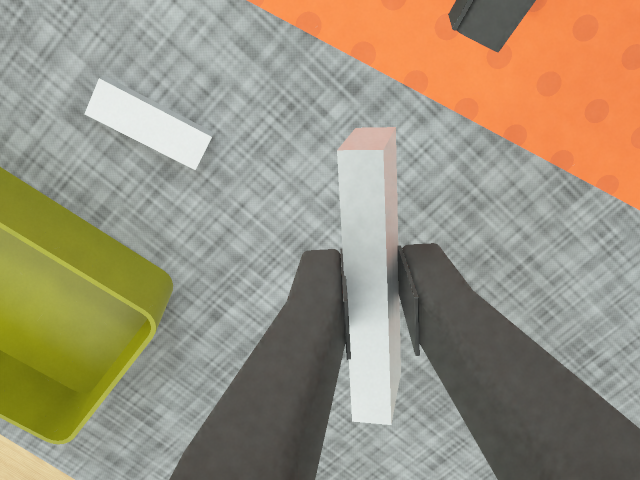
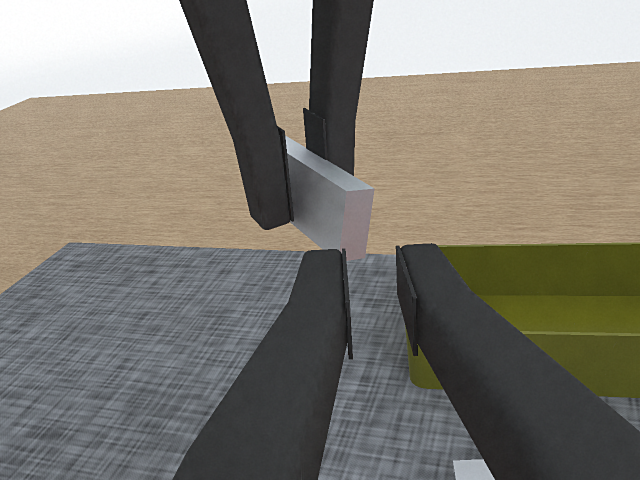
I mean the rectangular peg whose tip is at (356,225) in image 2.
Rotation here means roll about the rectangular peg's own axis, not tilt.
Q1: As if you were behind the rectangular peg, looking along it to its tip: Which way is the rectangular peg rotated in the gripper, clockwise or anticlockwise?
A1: anticlockwise

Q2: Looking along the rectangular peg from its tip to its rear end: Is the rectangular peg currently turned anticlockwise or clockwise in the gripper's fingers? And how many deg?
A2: 12° clockwise

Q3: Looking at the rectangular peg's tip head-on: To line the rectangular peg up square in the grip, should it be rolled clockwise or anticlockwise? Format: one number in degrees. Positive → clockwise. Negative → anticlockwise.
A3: -12

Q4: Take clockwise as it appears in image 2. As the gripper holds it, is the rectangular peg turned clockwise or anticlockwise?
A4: clockwise
